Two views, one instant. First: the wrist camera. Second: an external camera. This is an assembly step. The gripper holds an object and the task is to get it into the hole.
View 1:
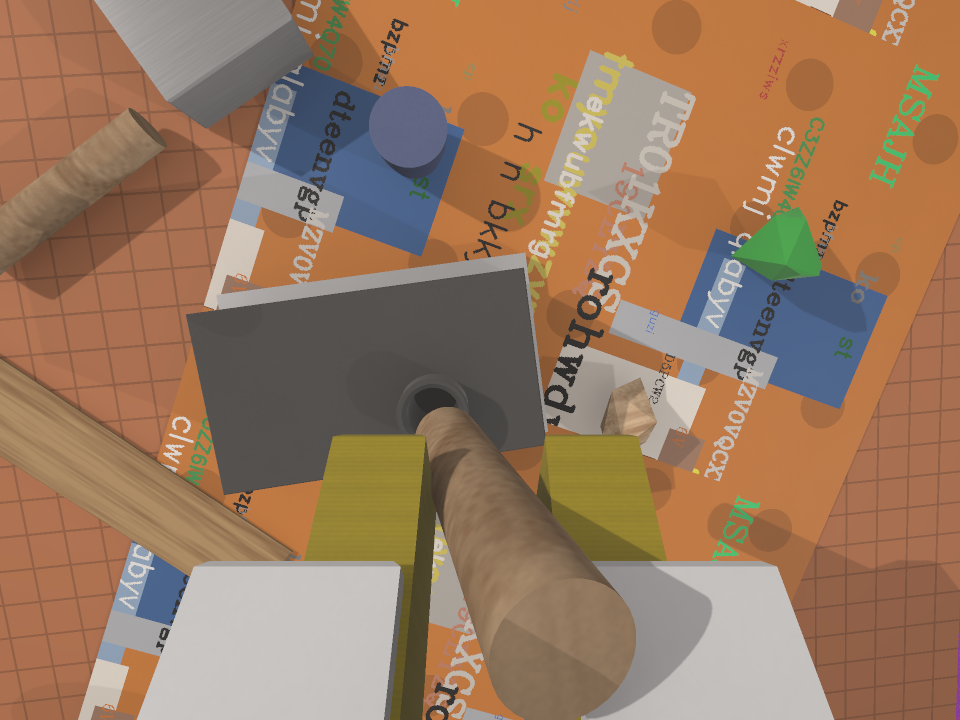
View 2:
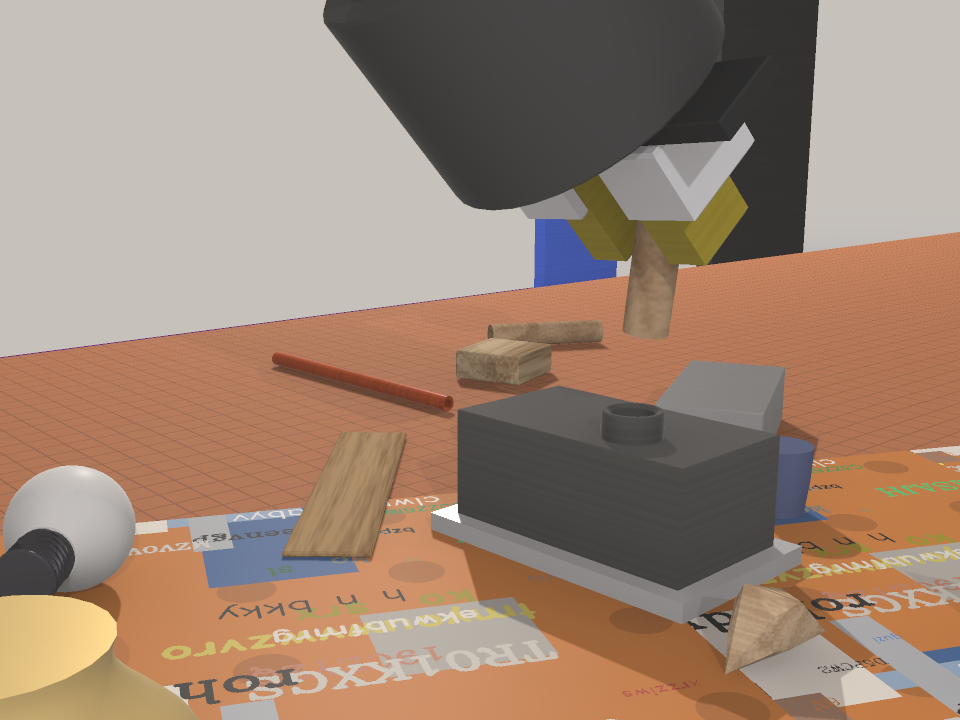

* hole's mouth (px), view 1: (433, 414)
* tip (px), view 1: (446, 437)
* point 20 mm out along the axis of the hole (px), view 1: (430, 434)
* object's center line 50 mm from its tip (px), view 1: (507, 548)
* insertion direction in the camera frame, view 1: [-0.07, -0.12, 0.99]
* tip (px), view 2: (645, 331)
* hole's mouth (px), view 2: (632, 409)
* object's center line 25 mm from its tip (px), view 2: (656, 249)
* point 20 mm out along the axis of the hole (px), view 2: (635, 344)
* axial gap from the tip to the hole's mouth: 24 mm
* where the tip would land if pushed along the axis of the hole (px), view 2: (642, 412)
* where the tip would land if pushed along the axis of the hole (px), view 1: (447, 413)
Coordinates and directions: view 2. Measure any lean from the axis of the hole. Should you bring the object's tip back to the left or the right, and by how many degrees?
The right, 6°
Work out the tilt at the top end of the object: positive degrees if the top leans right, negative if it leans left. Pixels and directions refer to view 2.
+6°
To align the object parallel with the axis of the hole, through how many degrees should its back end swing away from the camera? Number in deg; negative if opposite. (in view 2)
7
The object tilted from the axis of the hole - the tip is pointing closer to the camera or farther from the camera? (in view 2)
farther
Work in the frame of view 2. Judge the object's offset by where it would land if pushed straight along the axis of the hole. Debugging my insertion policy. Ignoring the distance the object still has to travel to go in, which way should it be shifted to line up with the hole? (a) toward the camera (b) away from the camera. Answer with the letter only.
b
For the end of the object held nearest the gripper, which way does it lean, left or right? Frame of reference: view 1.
right
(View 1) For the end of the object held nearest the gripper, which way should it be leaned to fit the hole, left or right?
left
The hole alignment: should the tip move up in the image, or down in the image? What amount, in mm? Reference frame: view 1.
0 mm
